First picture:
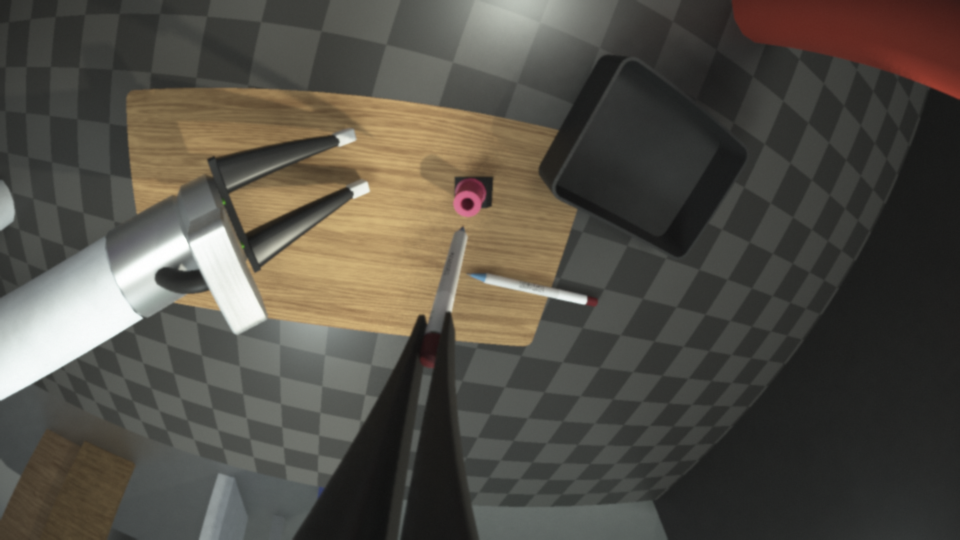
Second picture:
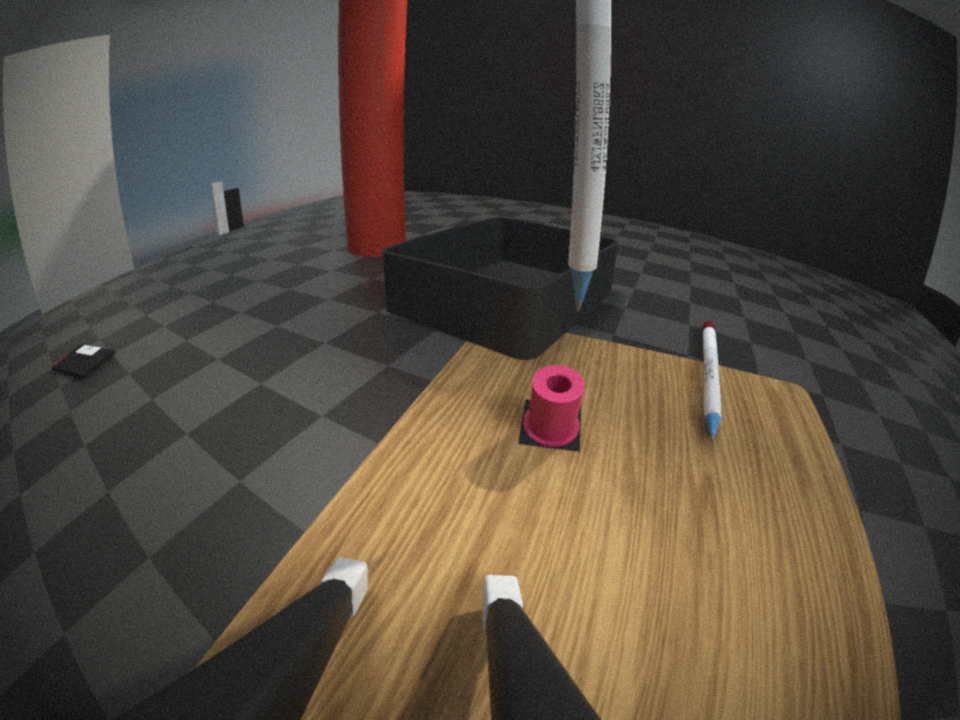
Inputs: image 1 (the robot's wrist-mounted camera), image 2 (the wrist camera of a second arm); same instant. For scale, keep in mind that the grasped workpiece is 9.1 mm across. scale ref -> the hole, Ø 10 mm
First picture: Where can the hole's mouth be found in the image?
(467, 204)

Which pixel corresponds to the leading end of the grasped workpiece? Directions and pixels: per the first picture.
(463, 226)

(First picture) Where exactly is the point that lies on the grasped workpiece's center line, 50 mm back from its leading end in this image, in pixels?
(454, 259)

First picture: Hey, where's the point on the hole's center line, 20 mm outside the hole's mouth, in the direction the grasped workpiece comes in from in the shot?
(464, 214)

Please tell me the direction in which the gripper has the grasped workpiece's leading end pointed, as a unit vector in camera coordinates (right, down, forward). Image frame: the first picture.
[0.04, -0.49, 0.87]

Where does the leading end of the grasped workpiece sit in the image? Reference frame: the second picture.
(577, 310)

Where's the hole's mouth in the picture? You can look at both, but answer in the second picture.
(558, 383)

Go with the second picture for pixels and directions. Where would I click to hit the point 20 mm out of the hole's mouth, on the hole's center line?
(565, 343)

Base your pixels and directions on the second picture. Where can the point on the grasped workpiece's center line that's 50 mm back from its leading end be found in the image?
(589, 165)

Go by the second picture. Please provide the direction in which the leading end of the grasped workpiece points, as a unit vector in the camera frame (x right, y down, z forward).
[0.05, 0.76, 0.64]

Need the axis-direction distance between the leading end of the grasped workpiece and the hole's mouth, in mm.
34.4 mm

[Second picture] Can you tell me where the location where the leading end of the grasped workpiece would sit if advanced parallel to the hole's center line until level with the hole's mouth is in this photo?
(565, 382)

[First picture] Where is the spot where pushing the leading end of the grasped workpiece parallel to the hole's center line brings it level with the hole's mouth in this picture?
(468, 207)

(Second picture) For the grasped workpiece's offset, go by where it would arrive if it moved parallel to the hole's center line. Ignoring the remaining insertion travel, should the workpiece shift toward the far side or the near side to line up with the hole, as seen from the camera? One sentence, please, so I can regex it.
It should shift toward the near side.

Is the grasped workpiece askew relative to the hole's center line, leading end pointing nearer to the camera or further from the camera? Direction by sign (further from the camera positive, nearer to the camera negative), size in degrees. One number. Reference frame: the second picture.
-1

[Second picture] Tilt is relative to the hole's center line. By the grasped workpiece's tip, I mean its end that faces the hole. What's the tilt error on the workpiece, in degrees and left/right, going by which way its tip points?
2° right

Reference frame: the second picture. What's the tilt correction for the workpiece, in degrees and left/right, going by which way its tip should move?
2° left
